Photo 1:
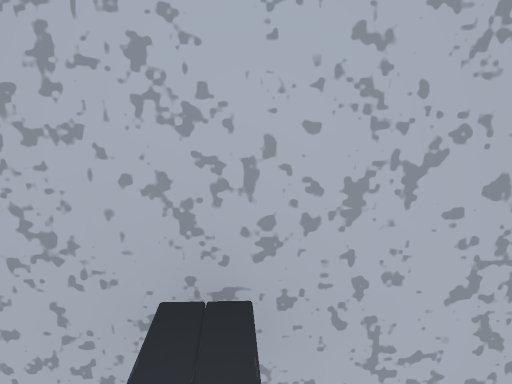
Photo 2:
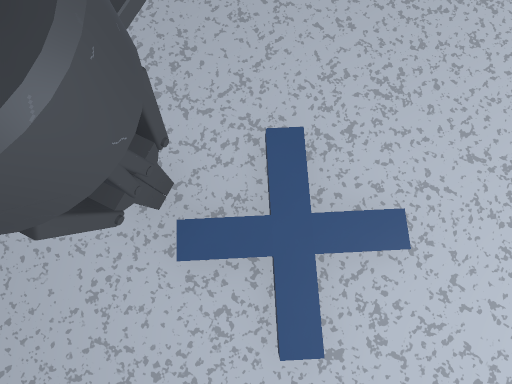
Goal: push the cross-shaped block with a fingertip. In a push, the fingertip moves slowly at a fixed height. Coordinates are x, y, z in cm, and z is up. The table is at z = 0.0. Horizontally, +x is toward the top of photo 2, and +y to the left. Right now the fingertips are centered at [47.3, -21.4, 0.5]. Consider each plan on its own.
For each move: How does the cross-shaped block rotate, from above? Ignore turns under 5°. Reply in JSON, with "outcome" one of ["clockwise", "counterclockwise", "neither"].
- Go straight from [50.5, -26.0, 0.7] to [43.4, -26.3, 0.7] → {"outcome": "counterclockwise"}
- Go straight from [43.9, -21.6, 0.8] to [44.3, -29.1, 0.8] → {"outcome": "neither"}
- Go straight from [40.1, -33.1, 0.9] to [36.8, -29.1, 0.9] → {"outcome": "clockwise"}
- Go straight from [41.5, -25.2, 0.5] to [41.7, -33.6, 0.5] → {"outcome": "counterclockwise"}
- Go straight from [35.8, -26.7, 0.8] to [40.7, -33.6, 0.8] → {"outcome": "counterclockwise"}
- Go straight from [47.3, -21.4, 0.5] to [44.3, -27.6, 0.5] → {"outcome": "counterclockwise"}
